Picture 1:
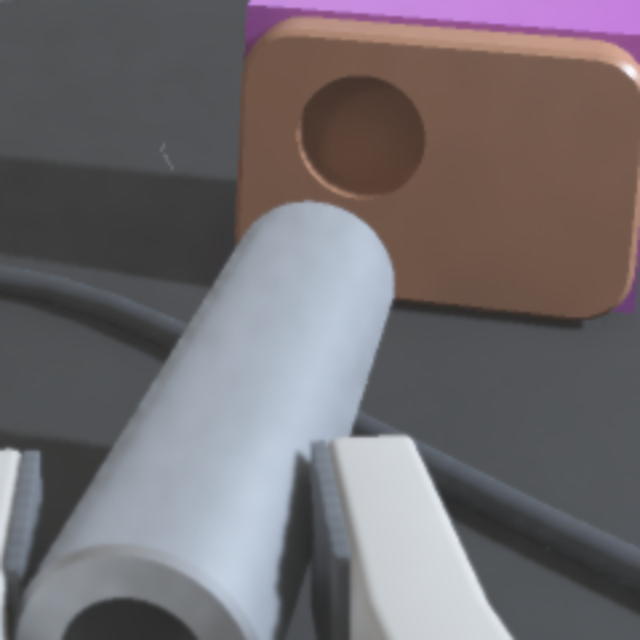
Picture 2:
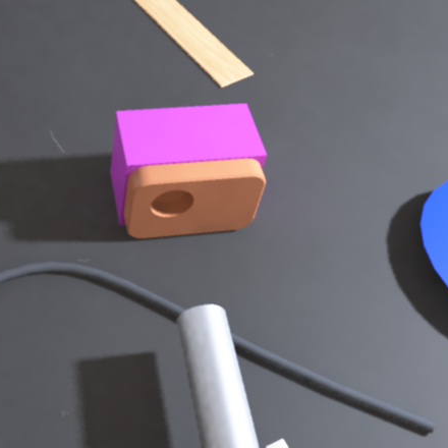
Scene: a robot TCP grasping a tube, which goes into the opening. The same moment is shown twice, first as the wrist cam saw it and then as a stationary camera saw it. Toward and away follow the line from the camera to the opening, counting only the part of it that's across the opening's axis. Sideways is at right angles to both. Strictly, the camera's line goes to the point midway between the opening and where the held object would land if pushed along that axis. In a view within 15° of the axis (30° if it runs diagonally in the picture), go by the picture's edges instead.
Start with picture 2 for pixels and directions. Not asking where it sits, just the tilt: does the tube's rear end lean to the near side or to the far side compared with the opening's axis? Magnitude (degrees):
0°
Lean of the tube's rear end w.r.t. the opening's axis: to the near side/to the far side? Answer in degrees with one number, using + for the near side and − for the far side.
0
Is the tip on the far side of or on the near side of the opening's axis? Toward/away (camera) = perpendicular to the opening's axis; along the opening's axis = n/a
far side
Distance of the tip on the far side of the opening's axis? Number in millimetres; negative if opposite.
2.5
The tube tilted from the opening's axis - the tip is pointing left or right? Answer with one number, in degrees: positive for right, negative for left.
1
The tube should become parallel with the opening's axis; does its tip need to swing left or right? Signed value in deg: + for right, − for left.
-1
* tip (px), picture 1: [312, 279]
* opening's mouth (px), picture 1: [361, 137]
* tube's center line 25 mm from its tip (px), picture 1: [280, 349]
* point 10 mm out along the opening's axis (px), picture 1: [354, 152]
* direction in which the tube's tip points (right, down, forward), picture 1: [0.22, -0.22, 0.95]
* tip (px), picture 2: [201, 317]
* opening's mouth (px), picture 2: [172, 203]
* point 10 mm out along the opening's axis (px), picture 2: [176, 218]
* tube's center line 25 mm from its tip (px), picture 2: [212, 367]
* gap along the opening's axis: 66.8 mm
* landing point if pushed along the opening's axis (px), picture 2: [173, 206]
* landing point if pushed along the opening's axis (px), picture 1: [364, 150]
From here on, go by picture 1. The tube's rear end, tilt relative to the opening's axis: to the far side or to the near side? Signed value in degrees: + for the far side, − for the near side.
1
